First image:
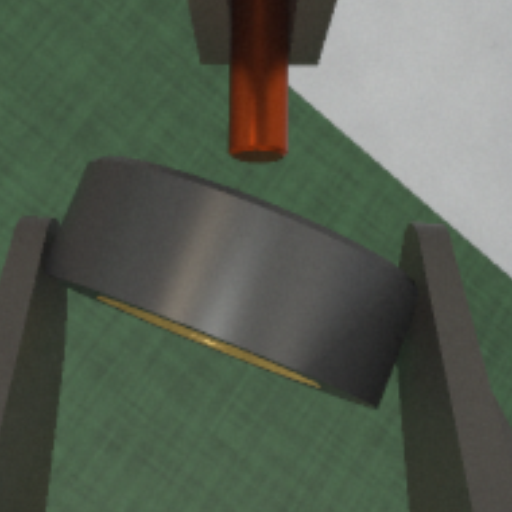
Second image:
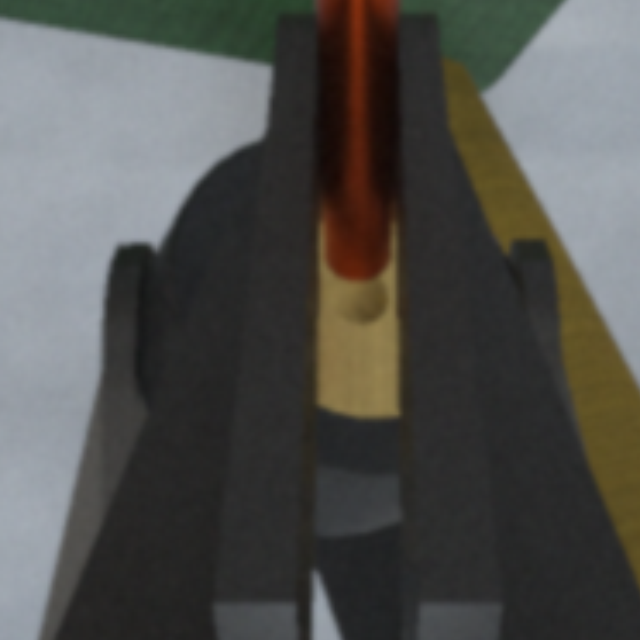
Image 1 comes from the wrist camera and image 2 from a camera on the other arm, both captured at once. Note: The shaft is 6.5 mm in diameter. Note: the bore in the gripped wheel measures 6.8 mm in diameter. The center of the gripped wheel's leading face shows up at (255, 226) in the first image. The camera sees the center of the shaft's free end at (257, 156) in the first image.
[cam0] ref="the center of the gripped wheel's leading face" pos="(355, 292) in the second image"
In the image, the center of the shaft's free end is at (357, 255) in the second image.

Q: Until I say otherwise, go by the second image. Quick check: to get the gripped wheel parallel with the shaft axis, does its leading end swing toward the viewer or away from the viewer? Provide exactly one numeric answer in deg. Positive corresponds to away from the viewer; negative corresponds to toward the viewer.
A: 3
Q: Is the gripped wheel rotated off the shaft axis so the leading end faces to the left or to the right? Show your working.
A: Leading end at (355, 292)
10 mm back along its center line: (321, 337)
If it were straight, that would be at (356, 344)
The difference has a component of 35.0 px to the left
At about 9.8 px/mm, that's 35.0 / 9.8 = 3.6 mm
Its rear end leans asin(3.6 / 10) = 21° that way, so its leading end points to the right
Final answer: Right
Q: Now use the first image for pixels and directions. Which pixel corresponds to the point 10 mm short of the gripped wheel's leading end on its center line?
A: (220, 313)
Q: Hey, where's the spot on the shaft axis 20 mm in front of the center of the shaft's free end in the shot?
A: (255, 343)
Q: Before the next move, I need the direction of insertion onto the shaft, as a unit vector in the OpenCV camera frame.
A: [0.02, -0.98, 0.18]
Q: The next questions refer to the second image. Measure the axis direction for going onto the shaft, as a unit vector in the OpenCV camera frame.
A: [0.00, -0.68, -0.74]
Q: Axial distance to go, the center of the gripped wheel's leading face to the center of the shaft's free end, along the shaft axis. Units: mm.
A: 7.5 mm
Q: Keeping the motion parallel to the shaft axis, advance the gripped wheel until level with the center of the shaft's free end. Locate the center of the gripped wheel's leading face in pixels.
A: (355, 249)
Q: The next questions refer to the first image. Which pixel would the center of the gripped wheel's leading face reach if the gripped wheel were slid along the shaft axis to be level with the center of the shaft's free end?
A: (256, 158)
